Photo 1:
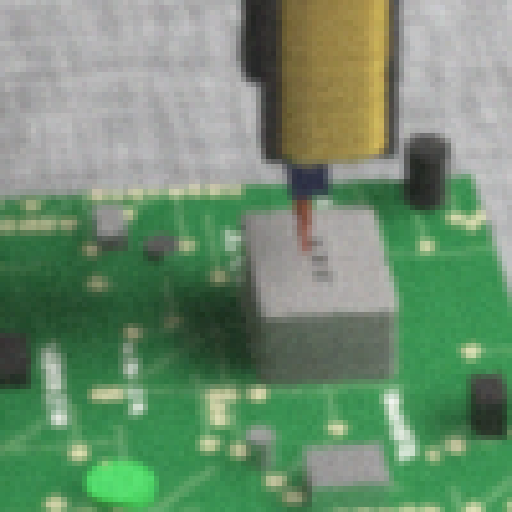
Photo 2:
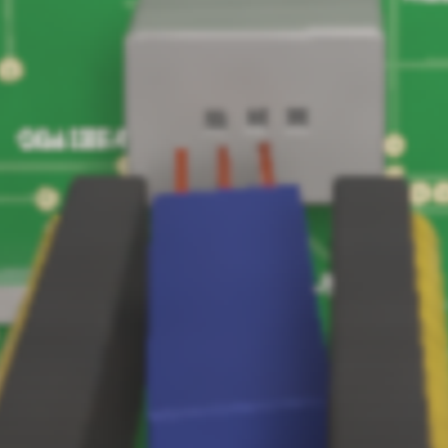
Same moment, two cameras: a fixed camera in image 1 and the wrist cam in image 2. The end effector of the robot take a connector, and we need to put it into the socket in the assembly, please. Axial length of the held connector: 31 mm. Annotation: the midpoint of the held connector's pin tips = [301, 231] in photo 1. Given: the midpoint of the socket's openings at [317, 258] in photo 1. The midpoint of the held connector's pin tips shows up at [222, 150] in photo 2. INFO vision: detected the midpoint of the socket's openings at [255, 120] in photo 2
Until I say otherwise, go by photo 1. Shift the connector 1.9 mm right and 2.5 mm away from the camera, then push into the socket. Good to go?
No. That move goes the wrong way. Swing the connector's back end 6° away from the camera, pivoting on its tip. Move the connector 1.9 mm right and 2.5 mm towards the camera. Then slide it straight in.
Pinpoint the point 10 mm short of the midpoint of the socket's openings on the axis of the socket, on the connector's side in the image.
[318, 181]
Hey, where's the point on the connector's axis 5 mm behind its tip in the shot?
[302, 195]
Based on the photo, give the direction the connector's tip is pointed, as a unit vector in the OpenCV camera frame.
[-0.10, 0.81, 0.58]
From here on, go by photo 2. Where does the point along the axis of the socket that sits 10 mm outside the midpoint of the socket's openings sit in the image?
[250, 190]
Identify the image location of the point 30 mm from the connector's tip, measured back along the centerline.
[240, 426]
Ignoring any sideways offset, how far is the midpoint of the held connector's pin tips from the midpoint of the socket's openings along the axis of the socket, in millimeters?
2.0 mm
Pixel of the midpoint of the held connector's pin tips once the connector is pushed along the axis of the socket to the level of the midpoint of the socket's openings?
[224, 137]
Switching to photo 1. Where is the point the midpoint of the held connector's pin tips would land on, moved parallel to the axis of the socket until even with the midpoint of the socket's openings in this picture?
[300, 246]
